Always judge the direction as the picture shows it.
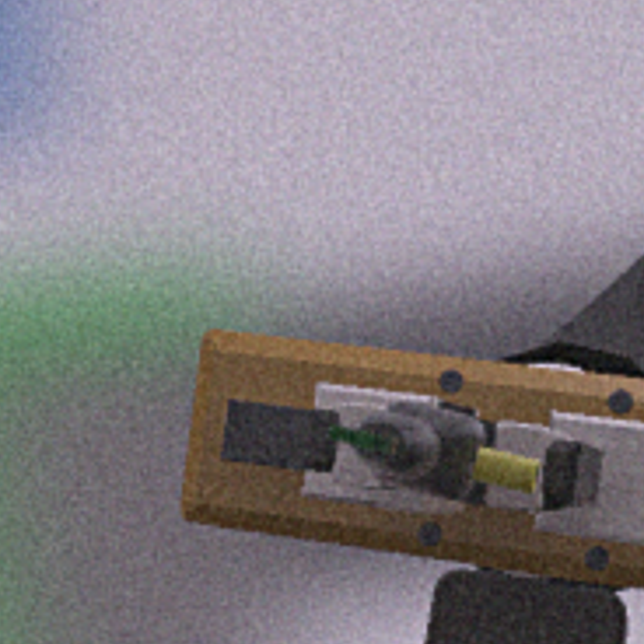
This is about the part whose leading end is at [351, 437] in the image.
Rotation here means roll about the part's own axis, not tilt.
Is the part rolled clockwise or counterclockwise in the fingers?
clockwise
